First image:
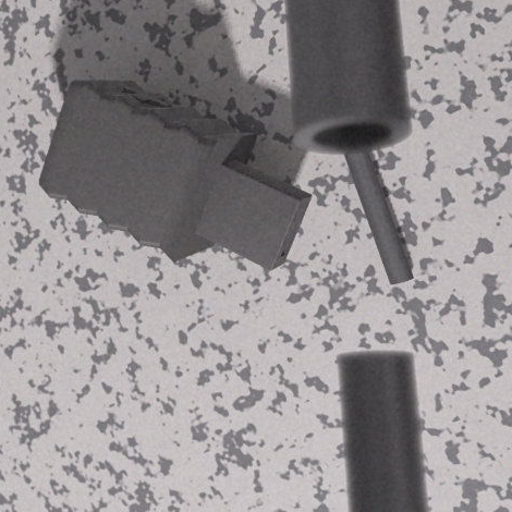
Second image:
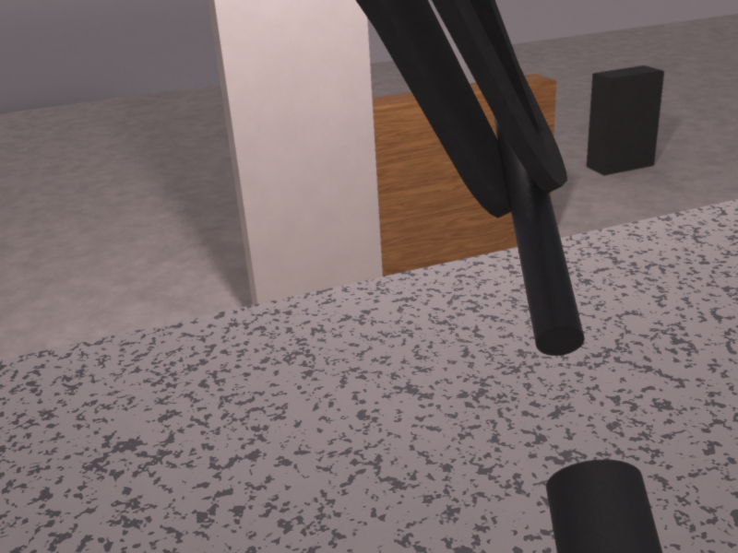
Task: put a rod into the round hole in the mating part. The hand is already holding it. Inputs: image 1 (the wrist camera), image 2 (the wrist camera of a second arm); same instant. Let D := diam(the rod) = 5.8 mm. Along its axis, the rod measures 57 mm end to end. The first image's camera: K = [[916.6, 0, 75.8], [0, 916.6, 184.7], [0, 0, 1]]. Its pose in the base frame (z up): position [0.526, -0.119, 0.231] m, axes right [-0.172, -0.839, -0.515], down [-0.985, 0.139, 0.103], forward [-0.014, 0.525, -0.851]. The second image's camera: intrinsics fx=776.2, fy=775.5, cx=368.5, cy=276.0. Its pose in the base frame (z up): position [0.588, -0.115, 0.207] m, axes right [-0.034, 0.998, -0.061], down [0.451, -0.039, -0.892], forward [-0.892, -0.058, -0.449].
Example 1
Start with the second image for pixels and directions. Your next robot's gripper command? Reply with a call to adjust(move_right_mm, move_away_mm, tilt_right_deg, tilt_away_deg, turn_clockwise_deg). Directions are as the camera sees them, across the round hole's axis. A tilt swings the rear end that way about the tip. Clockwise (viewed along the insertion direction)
adjust(0.4, 0.1, 0, 0, 0)
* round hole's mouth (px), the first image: (352, 136)
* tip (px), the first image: (374, 354)
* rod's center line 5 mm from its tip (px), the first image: (380, 419)
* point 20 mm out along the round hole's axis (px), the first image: (371, 371)
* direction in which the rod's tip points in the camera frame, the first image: [0.01, -0.96, 0.29]
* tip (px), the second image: (559, 341)
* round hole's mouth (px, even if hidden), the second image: (593, 483)
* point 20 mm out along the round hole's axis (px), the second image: (561, 332)
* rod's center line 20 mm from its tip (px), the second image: (535, 226)
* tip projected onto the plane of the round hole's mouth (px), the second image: (590, 483)
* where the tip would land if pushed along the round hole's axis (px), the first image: (356, 135)
